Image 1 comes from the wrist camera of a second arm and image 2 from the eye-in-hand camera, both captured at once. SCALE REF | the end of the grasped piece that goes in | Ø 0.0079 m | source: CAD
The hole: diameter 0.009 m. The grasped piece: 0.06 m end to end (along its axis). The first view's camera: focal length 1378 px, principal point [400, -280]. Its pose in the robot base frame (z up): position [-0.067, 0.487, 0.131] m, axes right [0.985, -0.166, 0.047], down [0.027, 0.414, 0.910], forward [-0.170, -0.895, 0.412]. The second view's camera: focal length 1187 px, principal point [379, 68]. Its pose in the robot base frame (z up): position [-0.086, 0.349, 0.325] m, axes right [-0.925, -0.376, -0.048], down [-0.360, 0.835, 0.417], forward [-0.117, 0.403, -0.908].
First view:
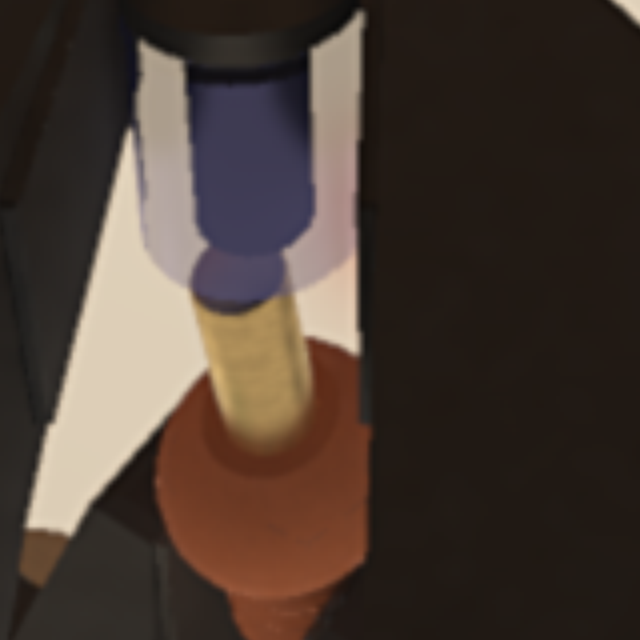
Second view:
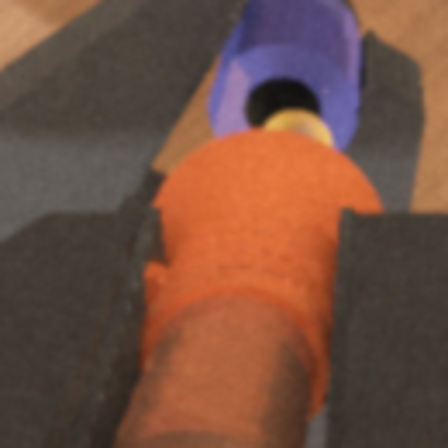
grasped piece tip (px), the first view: [237, 273]
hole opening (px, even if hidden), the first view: [255, 210]
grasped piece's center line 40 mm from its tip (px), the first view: [306, 559]
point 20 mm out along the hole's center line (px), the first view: [265, 400]
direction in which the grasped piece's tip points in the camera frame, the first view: [-0.10, -0.86, -0.50]
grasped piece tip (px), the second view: [296, 144]
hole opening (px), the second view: [282, 111]
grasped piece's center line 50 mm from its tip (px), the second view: [220, 415]
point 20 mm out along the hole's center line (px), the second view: [267, 207]
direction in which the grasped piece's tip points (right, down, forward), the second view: [0.04, -0.31, 0.95]
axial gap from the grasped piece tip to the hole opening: 7 mm
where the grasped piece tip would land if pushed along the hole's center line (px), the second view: [300, 112]
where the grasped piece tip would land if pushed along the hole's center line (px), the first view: [233, 201]

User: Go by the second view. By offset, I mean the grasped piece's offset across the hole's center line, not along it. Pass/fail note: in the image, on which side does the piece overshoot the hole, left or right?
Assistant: Right

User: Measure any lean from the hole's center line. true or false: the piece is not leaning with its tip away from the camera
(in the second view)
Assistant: false

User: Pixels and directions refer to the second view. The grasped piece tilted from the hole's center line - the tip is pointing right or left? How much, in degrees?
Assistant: right, 3°

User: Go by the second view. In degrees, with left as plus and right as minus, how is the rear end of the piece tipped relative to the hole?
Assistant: +3°

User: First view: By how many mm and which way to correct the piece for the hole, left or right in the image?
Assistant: 2 mm right

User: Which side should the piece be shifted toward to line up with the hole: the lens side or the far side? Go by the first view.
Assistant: the lens side
